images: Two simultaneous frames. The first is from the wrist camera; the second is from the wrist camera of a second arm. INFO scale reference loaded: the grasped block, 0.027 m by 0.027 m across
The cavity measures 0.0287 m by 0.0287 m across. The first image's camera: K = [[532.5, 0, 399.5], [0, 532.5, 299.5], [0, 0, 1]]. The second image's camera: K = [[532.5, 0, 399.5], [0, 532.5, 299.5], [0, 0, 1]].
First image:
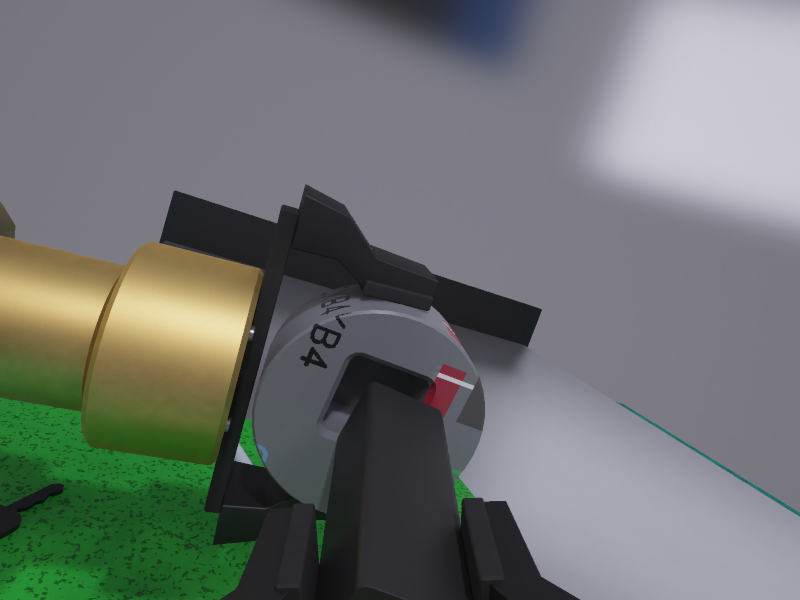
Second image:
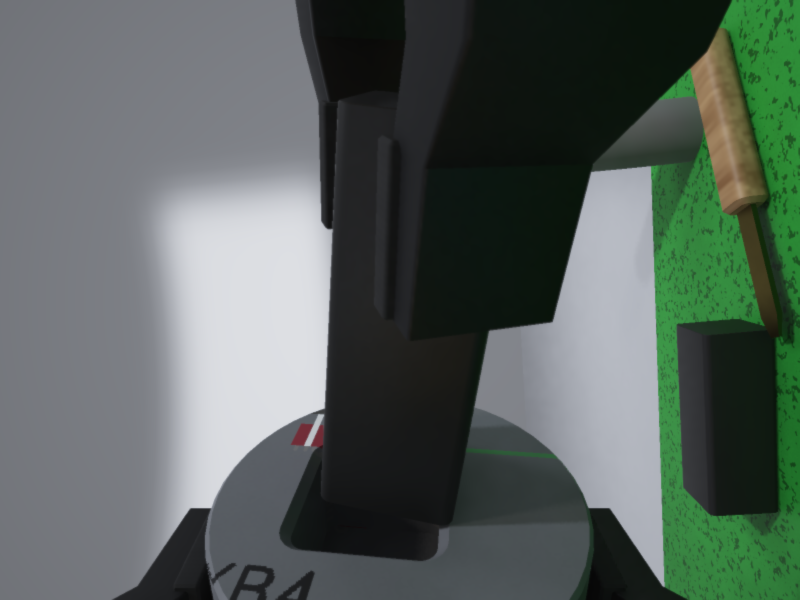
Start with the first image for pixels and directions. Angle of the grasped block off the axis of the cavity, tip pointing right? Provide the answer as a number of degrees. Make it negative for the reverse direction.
6

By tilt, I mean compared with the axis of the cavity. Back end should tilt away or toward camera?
toward

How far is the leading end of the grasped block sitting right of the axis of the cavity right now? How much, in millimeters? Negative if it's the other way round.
2.9

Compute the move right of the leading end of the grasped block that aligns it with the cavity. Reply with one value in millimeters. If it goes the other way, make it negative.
-2.9

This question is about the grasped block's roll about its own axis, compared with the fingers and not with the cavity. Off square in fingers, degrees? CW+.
+28°

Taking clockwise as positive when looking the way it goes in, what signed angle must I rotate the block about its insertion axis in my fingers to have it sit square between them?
-28°

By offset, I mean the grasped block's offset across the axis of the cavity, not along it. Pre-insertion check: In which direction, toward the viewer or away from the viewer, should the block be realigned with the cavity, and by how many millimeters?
Toward the viewer, 6.9 mm

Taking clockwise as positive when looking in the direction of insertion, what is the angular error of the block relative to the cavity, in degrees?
3°

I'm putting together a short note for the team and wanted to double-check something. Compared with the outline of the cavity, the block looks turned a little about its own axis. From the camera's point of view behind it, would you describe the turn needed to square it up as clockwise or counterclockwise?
Counterclockwise
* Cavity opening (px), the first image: (376, 407)
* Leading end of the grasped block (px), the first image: (389, 427)
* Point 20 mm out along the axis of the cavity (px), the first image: (381, 440)
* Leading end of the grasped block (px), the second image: (395, 466)
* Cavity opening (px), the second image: (372, 493)
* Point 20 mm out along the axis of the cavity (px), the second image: (370, 412)
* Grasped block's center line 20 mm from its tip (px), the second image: (405, 391)
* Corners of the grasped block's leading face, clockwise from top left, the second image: (351, 418), (461, 438), (451, 528), (317, 500)
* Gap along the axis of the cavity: 2.2 mm
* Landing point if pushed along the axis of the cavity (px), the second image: (396, 474)
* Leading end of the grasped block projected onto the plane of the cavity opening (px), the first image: (388, 423)
